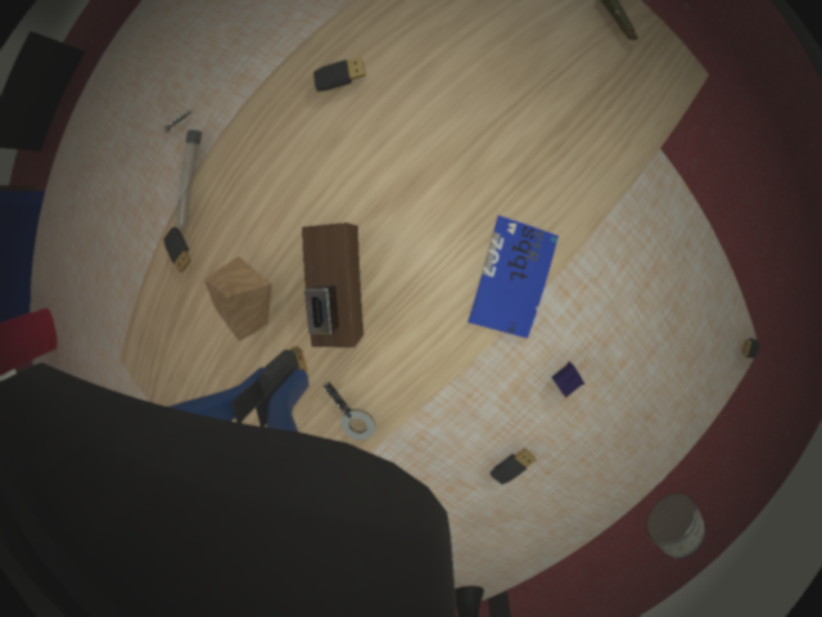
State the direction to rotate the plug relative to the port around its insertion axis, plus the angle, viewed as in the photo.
clockwise, 7°
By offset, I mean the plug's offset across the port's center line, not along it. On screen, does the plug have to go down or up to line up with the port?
Up
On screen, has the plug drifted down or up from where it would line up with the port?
Down
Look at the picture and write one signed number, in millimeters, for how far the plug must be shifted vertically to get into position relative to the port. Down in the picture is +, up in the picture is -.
-19.5 mm
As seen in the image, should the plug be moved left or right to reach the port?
Right
